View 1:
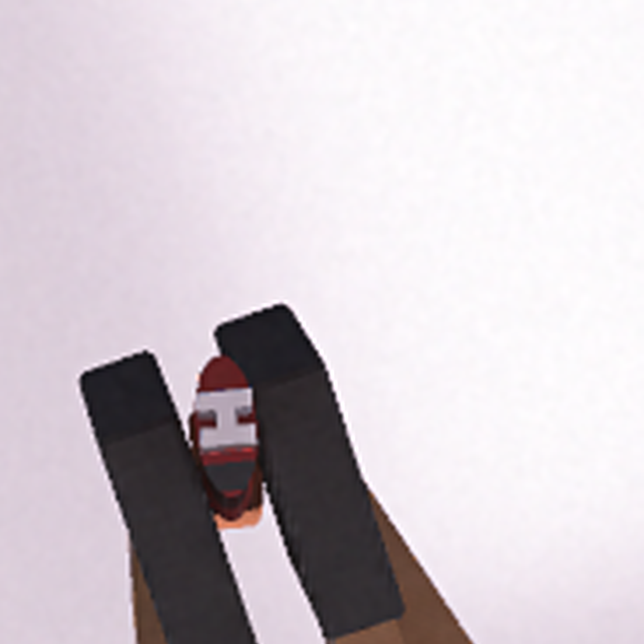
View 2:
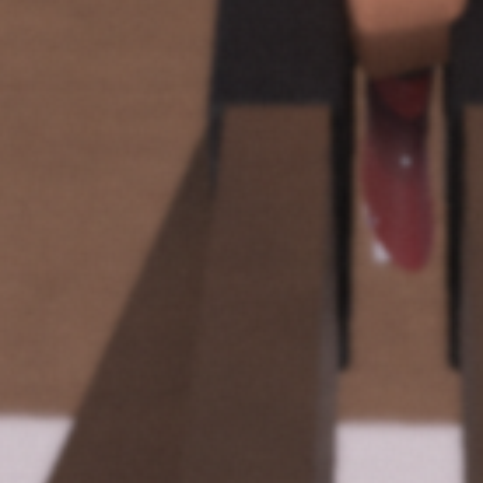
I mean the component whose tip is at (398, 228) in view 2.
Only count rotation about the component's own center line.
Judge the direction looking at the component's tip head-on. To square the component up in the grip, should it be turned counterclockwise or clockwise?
counterclockwise
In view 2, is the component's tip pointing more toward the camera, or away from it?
away
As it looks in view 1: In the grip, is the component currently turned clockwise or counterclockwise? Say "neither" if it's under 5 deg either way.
clockwise
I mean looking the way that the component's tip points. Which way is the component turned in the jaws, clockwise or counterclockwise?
counterclockwise
